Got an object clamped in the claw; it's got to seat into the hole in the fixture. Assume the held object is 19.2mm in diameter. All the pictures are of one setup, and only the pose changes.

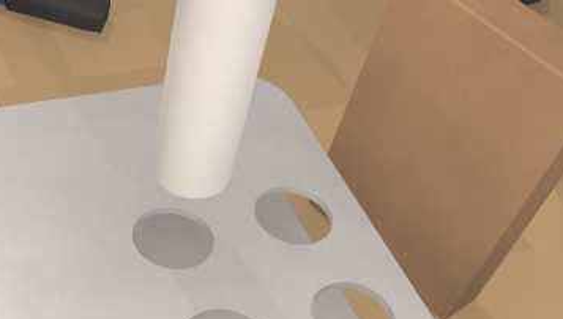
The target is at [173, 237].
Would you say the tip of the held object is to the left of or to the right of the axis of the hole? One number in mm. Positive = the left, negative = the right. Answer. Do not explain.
-0.4

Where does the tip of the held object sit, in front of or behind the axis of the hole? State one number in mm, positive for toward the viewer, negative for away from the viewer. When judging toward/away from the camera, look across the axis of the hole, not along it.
-4.6

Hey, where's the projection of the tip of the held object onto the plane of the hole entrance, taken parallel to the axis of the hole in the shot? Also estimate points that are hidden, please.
[177, 225]

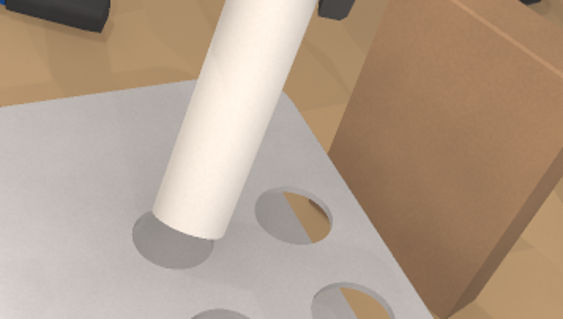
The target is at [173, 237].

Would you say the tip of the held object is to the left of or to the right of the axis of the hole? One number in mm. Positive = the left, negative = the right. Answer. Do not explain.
-2.8

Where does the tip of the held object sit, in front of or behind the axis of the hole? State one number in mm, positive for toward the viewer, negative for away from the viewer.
-1.9

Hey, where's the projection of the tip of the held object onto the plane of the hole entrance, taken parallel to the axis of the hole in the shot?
[185, 234]

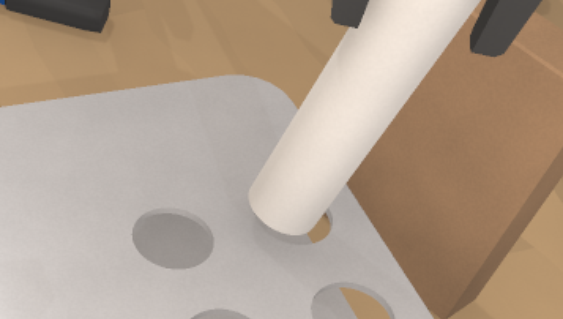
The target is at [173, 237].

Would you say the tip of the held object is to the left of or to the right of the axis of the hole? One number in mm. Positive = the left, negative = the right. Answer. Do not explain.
-24.5

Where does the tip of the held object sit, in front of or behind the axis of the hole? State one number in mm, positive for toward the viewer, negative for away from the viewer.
-15.8

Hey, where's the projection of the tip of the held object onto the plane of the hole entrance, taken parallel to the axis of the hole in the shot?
[276, 221]

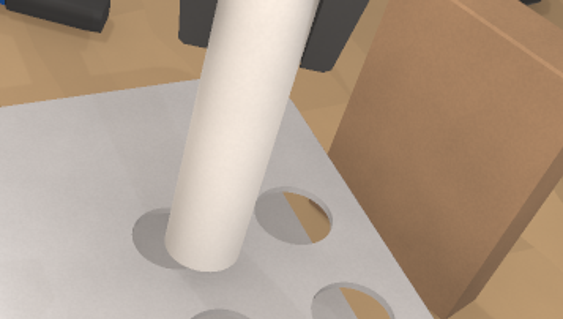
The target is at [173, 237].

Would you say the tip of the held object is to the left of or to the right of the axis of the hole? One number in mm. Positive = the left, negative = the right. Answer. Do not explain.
-7.6

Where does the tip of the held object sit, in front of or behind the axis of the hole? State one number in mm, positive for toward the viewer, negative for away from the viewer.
1.7

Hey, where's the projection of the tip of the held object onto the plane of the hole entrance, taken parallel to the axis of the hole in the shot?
[200, 249]

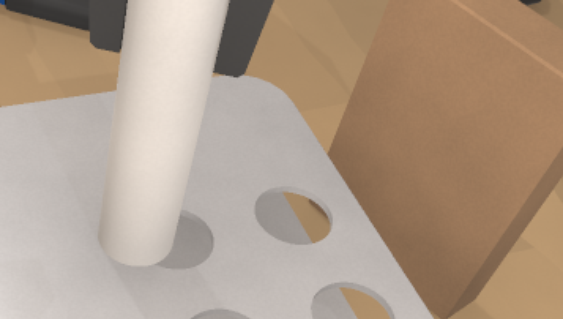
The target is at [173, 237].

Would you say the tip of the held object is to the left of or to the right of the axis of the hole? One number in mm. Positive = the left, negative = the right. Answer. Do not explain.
9.4

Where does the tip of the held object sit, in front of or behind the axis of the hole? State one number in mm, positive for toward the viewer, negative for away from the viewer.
2.7

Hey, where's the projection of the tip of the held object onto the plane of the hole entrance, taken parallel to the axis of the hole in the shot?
[135, 237]

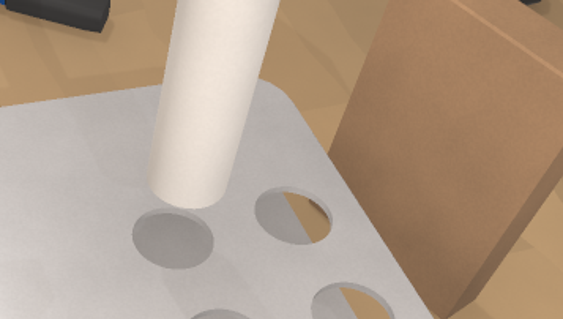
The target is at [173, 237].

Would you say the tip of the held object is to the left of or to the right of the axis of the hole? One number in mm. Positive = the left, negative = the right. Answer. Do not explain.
0.0

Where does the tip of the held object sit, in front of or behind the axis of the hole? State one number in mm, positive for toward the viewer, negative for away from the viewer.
0.0

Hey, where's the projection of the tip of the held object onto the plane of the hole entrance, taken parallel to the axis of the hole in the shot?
[173, 237]

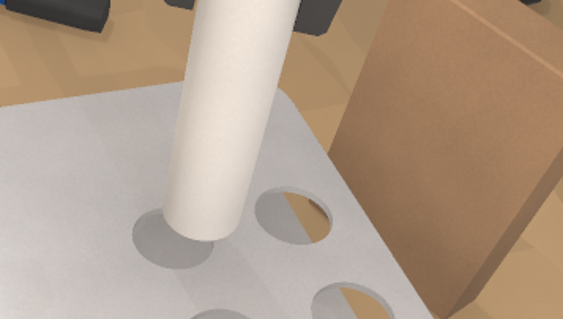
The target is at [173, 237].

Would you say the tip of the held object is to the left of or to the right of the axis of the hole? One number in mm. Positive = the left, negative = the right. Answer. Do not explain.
-5.3

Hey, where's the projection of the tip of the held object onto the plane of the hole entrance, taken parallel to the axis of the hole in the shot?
[193, 242]

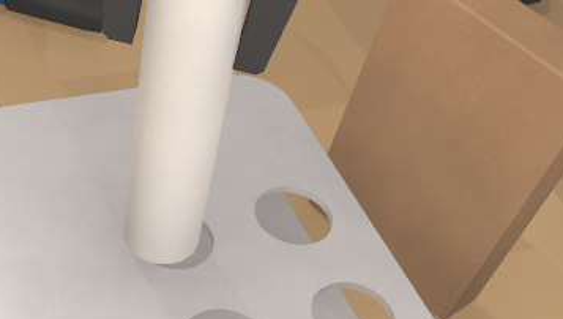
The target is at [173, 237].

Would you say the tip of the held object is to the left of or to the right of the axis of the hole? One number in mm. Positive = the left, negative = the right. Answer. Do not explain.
3.1

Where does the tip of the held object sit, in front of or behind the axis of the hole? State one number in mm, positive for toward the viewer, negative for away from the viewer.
0.7

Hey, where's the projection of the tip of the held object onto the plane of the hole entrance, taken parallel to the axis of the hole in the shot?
[160, 237]
